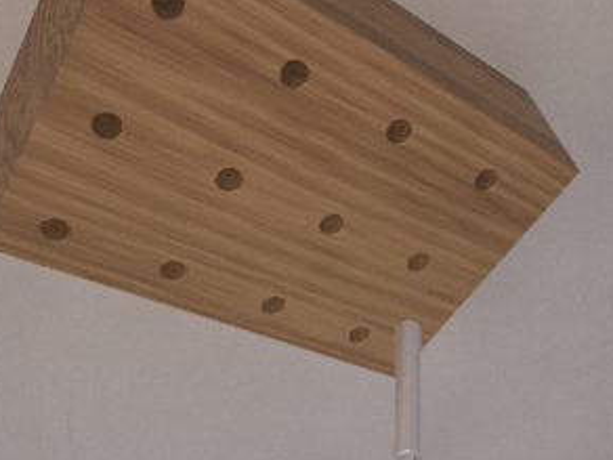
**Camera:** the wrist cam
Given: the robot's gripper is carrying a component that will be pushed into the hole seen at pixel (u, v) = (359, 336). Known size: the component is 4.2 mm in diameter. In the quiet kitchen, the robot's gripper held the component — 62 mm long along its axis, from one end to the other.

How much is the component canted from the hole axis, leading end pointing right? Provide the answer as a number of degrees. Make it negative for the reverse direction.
16.4
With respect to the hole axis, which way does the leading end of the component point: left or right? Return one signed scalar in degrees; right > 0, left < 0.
16.4
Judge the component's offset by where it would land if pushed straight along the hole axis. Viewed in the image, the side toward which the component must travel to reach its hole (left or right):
Left
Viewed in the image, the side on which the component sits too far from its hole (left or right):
Right
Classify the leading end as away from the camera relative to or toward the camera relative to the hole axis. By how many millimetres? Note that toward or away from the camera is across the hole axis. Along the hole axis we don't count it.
toward, 31.8 mm
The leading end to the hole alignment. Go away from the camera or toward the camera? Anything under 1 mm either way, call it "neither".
away
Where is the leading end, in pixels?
(408, 327)
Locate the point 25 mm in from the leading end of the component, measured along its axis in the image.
(407, 444)
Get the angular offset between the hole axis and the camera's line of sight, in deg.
46.8°
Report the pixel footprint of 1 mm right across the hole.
4.5
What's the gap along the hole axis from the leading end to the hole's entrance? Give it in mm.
31.9 mm
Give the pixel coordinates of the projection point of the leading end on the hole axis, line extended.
(398, 445)
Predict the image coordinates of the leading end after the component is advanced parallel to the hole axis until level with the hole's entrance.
(362, 213)
